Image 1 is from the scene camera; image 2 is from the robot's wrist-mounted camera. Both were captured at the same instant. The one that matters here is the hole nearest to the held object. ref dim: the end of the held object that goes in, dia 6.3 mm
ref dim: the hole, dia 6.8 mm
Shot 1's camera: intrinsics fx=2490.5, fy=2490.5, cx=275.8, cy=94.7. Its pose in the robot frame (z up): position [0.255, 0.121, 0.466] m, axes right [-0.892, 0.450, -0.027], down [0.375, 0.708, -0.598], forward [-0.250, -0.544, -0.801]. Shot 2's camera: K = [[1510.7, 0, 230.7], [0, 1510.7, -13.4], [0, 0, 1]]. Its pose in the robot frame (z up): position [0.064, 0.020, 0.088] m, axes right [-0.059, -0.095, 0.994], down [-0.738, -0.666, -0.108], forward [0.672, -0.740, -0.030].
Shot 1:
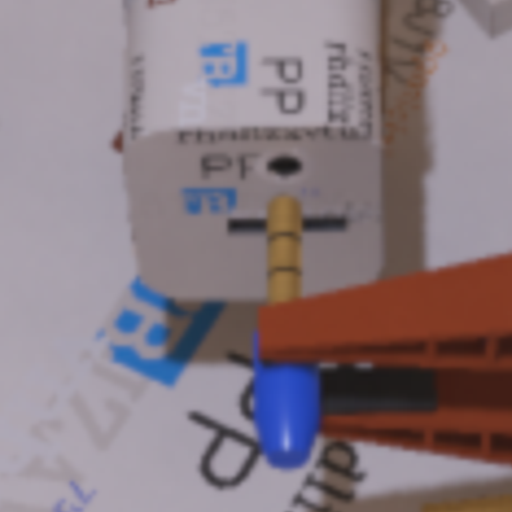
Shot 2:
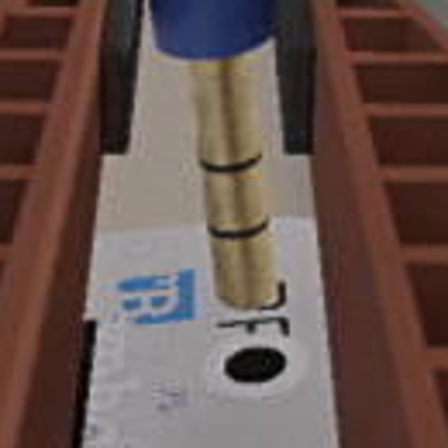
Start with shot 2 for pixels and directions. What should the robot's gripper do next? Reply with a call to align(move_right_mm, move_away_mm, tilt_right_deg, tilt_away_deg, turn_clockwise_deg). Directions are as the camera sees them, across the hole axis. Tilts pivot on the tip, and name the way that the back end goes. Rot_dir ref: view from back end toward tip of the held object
align(-0.1, -0.1, 0, 0, 0)
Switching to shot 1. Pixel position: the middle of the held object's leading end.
(284, 201)
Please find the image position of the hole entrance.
(284, 166)
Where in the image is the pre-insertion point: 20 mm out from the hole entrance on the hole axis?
(285, 255)
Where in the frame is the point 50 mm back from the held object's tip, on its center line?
(287, 437)
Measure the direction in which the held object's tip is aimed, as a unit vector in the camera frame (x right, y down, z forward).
[-0.01, -0.80, 0.60]
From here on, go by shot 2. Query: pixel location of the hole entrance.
(255, 364)
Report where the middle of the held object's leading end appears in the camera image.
(247, 299)
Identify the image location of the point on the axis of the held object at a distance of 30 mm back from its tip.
(214, 34)
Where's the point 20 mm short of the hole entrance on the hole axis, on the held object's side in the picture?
(234, 199)
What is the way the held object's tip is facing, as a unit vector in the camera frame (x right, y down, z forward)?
[0.11, 0.92, 0.37]
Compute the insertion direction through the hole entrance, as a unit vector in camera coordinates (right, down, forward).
[0.11, 0.92, 0.37]
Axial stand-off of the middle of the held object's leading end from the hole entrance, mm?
8.1 mm
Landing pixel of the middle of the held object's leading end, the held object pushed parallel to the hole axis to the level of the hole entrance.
(255, 364)
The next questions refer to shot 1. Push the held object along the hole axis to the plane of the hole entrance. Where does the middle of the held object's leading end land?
(283, 165)
